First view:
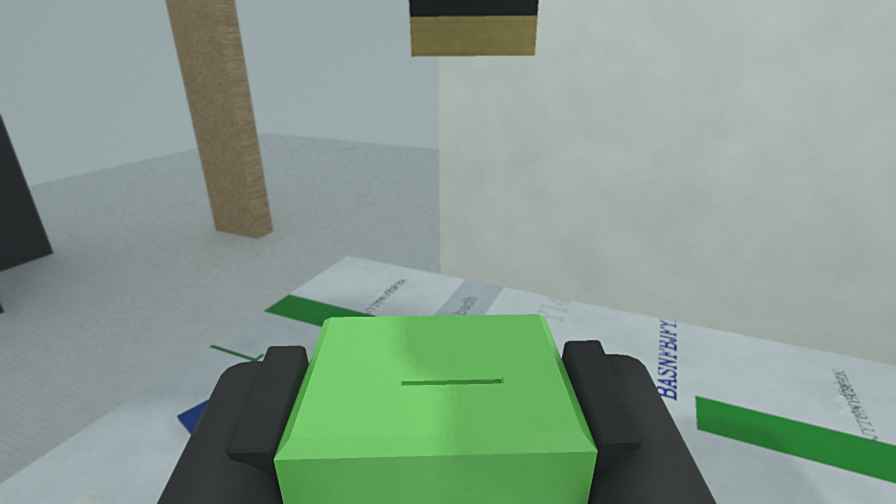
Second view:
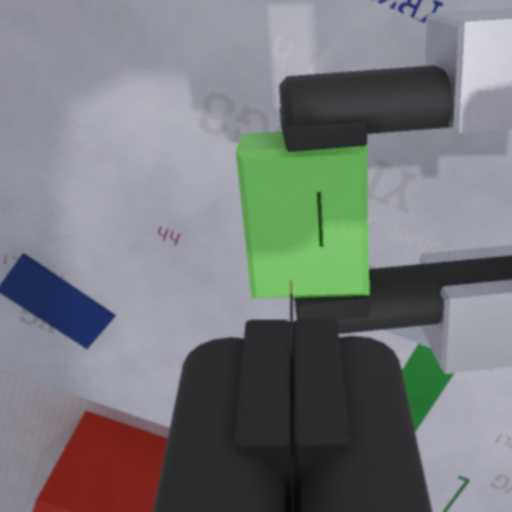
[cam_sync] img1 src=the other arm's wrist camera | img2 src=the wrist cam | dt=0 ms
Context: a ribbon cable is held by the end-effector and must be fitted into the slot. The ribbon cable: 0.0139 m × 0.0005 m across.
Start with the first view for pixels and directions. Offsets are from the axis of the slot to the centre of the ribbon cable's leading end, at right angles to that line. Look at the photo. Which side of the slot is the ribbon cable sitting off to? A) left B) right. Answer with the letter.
B
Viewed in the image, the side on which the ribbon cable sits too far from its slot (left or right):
Right
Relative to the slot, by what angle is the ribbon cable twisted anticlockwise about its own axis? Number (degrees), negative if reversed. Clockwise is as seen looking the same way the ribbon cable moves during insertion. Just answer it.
-3
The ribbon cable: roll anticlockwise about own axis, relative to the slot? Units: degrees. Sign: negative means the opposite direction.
-3
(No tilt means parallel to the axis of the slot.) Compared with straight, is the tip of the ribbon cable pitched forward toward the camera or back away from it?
The tip is pitched back away from the camera.
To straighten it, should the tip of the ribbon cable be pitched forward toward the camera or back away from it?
The tip should be pitched forward toward the camera.
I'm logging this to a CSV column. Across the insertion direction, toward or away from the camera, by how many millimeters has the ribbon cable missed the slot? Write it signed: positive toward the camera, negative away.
-4.8
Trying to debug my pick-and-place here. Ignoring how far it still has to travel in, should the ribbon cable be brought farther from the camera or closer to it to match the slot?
Closer
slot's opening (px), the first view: [451, 380]
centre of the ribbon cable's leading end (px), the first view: [472, 56]
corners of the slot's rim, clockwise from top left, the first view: [401, 379], [501, 377], [502, 382], [401, 384]
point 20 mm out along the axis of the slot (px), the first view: [452, 254]
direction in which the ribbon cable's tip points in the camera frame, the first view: [0.01, 0.88, 0.48]
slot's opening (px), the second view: [320, 220]
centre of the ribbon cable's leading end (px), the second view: [291, 316]
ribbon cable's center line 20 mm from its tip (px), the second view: [292, 403]
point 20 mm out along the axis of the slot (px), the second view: [320, 261]
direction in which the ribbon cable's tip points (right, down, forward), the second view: [-0.02, -0.41, 0.91]
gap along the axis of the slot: 42.6 mm
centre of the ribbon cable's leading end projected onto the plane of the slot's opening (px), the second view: [299, 212]
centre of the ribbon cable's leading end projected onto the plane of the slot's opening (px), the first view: [466, 359]
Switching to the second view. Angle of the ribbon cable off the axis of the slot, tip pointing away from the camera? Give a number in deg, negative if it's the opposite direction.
-1
